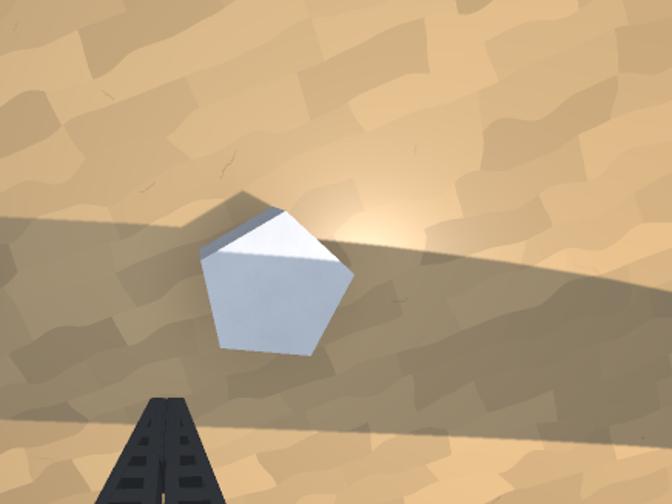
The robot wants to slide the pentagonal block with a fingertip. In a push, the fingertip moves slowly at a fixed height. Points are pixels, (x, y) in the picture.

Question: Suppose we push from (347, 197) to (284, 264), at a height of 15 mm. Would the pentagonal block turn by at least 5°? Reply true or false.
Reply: false
